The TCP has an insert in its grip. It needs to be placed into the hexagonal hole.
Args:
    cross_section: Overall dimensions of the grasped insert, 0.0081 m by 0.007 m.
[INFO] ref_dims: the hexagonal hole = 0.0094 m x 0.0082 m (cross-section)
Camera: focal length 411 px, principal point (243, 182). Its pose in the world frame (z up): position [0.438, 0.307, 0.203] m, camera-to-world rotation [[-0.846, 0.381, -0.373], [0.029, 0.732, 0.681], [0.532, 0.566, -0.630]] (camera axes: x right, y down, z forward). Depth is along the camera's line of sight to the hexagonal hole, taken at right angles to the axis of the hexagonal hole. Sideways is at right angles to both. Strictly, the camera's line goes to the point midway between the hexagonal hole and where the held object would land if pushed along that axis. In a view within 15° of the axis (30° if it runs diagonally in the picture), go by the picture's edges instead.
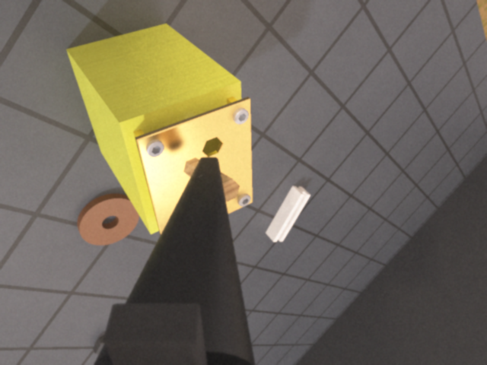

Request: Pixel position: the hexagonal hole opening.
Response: (212, 147)
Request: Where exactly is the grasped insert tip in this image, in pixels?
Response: (192, 167)
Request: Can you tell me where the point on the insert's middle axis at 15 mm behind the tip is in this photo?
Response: (212, 179)
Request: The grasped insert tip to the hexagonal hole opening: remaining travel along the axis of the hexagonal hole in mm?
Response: 7.5 mm
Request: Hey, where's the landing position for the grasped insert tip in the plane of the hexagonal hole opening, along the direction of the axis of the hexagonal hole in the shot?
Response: (183, 156)
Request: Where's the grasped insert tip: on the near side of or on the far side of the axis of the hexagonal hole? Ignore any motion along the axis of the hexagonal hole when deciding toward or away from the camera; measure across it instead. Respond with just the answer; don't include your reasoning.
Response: Near side
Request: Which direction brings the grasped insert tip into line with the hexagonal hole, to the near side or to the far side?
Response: Far side
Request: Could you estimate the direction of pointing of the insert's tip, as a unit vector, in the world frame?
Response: [0.07, 0.28, -0.96]
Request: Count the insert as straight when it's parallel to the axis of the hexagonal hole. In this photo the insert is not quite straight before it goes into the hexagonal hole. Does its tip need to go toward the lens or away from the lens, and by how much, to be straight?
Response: Toward the lens, 13°
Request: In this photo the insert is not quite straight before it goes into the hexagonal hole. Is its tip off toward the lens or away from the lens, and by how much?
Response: Away from the lens, 13°
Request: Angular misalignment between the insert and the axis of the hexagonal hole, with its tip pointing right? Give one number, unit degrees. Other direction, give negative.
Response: -10
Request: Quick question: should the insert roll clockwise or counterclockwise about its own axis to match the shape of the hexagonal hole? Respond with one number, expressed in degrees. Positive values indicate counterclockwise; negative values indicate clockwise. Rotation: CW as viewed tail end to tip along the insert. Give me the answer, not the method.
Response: 2
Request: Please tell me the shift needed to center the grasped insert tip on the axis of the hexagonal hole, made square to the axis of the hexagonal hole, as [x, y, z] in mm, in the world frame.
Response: [-13.0, 1.1, 0.0]
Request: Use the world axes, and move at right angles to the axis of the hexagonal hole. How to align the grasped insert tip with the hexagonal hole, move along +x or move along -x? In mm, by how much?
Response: 13.0 mm -x
